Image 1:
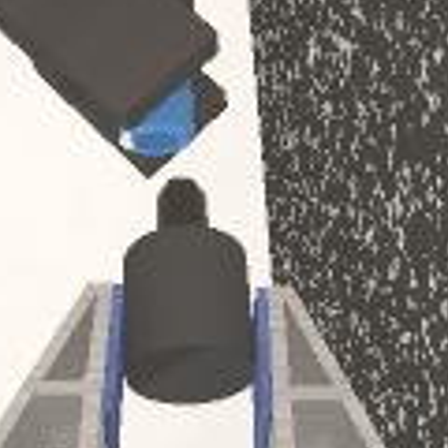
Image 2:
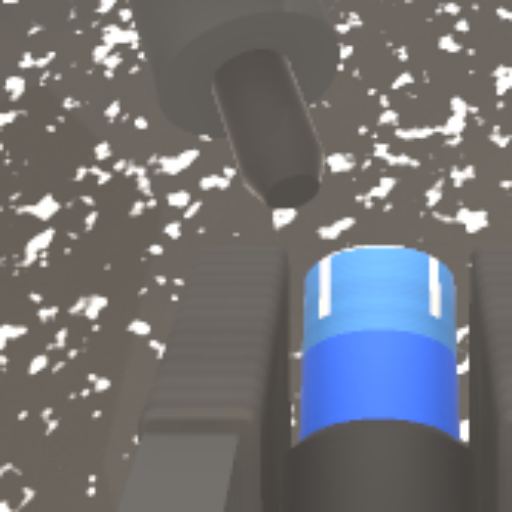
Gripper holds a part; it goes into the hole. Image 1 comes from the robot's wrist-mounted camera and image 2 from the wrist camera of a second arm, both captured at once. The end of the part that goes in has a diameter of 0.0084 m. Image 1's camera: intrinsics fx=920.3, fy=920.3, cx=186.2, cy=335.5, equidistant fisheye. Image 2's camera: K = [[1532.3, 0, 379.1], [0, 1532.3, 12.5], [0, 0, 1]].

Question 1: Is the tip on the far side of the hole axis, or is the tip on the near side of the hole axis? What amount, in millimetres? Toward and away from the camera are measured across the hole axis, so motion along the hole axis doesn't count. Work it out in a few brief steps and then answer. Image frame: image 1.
Image 1: tip at x=180, y=186, hole at x=156, y=141
Image 2: tip at x=292, y=192, hole at x=379, y=280
Let g be the gap along the axis, d the offset away from image 1's camera, and s the offset to the right in image 1
s ≈ 3.7 mm
In image 1 it looks 7.7 mm out along the axis: 0.92 g + 0.38 d = 7.7
In image 2 it looks -8.4 mm across the axis (right is positive): 1.0 d + 0.1 s = -8.4
Solving: g = 12.0 mm, d = -8.8 mm
So: Near side, 8.8 mm
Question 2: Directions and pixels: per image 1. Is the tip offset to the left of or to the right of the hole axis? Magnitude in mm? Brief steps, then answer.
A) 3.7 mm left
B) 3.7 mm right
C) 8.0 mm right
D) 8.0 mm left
Tip at x=180, y=186, hole at x=156, y=141
Gap along the axis ≈ 12.1 mm
Pushed straight in, it lands at x=177, y=121
Its miss has a component of 21.2 px right
Scale that way ≈ 5.7 px/mm
Offset = 21.2 / 5.7 = 3.7 mm
So: B
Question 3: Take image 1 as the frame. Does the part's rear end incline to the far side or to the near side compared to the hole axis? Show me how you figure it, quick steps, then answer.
If it were straight, the part would be seen about 70° from end-on
It's seen about 51° from end-on
Its rear end leans 70 - 51 = 19° to the near side, so its tip points to the far side
So: Near side
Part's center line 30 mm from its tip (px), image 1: x=189, y=344
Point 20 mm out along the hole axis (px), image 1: x=161, y=247
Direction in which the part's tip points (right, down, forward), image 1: [-0.05, -0.87, 0.49]
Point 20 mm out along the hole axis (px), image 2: x=379, y=98
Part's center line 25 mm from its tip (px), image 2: x=225, y=7
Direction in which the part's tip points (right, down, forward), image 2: [0.32, 0.72, -0.62]
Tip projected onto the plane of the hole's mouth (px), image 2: x=288, y=304
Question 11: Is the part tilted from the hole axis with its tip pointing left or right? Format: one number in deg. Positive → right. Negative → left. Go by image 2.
19
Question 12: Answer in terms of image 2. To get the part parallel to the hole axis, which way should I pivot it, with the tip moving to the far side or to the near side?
Far side
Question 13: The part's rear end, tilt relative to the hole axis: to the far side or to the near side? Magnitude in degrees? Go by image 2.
Far side, 3°
